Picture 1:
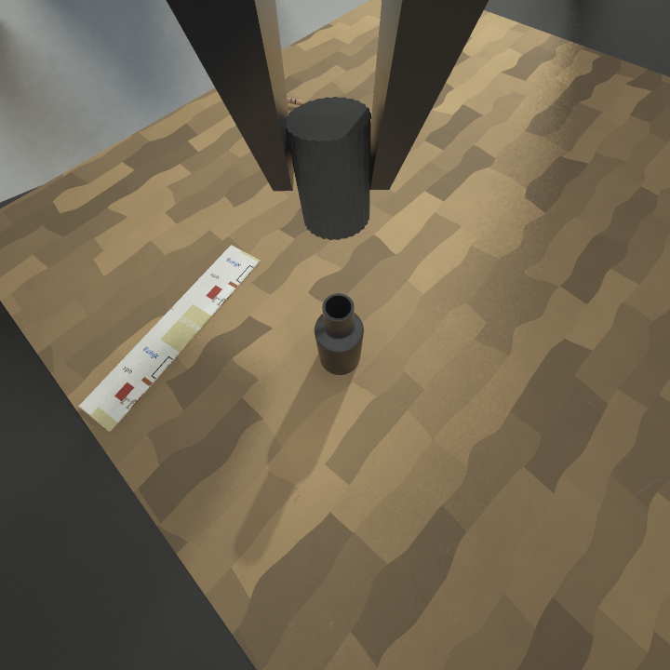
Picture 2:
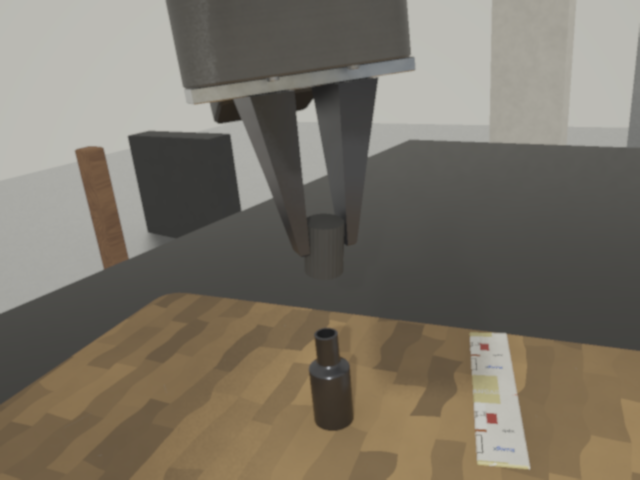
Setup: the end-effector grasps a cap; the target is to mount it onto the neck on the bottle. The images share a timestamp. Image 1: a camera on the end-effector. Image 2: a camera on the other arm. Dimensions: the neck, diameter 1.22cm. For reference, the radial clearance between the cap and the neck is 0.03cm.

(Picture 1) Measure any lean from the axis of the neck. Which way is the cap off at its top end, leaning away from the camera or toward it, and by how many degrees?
Away from the camera, 7°
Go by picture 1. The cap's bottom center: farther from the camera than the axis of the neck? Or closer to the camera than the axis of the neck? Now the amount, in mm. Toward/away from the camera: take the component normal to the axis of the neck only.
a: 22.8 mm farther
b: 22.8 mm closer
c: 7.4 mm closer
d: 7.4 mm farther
d
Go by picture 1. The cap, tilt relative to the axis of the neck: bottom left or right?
right
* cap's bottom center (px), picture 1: (336, 216)
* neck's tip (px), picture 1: (338, 306)
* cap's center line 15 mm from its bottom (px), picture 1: (331, 165)
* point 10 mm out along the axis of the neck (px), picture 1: (337, 292)
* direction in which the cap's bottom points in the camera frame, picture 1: [0.08, 0.51, 0.85]
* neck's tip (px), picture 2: (325, 333)
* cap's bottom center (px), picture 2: (323, 270)
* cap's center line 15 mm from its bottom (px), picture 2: (324, 241)
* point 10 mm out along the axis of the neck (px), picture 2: (324, 315)
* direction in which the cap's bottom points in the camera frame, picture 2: [0.00, 0.90, 0.43]
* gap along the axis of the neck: 38.0 mm
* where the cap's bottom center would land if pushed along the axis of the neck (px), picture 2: (330, 340)
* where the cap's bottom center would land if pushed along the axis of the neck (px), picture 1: (338, 290)
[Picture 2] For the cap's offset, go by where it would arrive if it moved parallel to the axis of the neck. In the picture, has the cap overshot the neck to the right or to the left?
It has overshot to the right.
